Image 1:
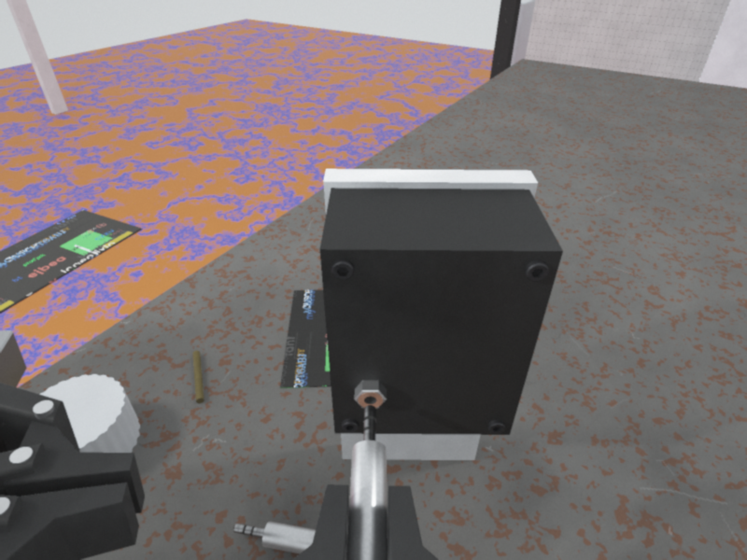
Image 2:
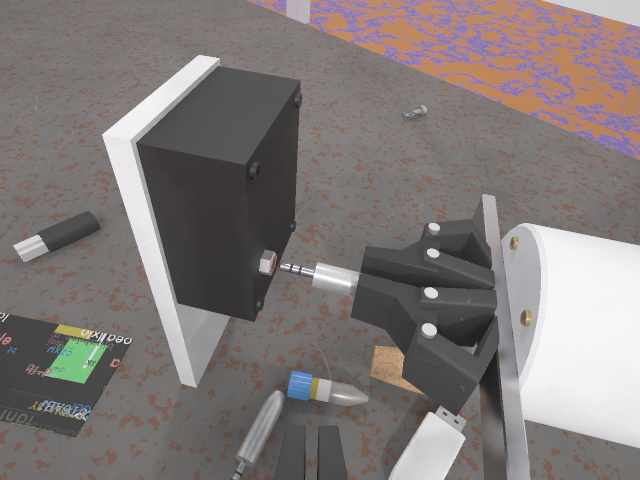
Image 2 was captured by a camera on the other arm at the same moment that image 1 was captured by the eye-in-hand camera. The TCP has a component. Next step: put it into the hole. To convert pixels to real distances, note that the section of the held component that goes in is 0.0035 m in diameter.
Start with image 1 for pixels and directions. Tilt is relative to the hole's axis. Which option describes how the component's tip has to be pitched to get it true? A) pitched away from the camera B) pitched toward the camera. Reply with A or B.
A
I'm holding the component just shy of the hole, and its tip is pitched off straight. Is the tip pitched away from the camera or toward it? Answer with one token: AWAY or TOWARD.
TOWARD
